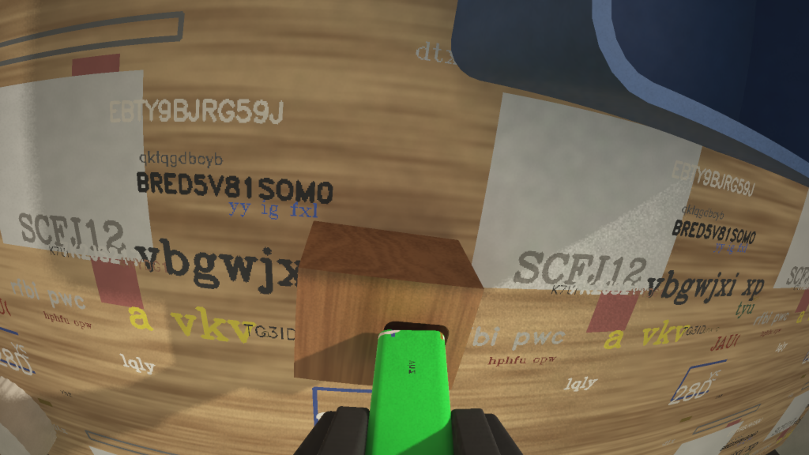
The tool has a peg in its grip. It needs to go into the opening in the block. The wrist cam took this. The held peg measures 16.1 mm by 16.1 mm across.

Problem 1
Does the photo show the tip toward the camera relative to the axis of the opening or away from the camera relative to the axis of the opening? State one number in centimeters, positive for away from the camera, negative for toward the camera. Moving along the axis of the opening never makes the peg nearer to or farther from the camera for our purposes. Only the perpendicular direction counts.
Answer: -0.12
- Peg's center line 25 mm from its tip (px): x=409, y=433

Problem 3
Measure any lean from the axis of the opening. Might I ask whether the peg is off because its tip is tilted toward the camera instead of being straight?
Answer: Yes

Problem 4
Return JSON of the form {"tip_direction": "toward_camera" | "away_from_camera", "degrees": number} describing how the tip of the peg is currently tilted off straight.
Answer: {"tip_direction": "toward_camera", "degrees": 2}
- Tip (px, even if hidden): x=411, y=353

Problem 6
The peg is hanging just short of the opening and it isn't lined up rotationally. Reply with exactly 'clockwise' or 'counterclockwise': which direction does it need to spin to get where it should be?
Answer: clockwise
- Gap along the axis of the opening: 0.29 cm

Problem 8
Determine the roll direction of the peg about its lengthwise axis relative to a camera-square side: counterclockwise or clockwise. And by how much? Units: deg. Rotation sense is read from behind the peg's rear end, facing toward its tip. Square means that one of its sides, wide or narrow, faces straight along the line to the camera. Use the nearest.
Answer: 0°
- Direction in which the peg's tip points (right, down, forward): [0.00, -0.43, 0.90]
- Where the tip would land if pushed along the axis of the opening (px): x=409, y=346

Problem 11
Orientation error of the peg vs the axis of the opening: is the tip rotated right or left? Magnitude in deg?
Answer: Right, 7°

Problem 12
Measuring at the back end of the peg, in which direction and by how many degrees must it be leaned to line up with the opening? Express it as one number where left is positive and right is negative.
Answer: -7°
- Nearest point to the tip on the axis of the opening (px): x=413, y=356
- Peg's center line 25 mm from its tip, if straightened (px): x=424, y=429
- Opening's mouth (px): x=412, y=349
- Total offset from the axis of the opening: 0.13 cm
